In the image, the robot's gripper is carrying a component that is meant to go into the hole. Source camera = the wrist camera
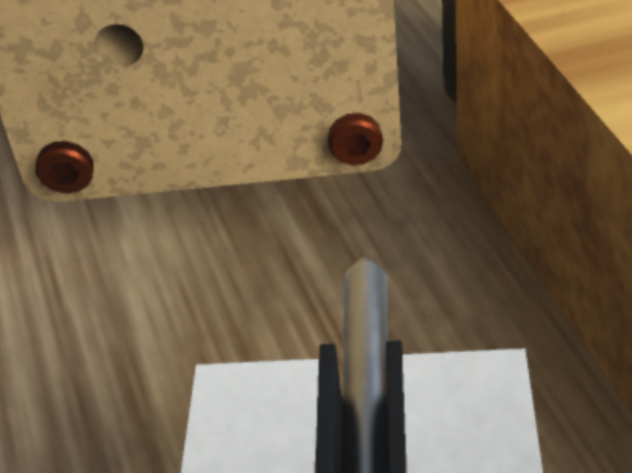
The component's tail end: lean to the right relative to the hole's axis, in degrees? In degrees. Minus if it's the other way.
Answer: -5
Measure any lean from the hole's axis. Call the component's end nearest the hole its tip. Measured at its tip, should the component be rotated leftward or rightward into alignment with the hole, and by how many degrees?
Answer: Leftward, 5°
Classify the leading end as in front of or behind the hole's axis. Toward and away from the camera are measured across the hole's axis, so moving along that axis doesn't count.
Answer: behind
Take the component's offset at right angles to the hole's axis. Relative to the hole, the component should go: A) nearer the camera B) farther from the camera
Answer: A
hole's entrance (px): (119,45)
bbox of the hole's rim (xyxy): [94, 24, 143, 66]
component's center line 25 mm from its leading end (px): (366,463)
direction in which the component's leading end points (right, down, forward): [-0.03, -0.69, 0.72]
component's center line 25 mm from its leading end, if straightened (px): (390,463)
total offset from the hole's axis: 26 mm
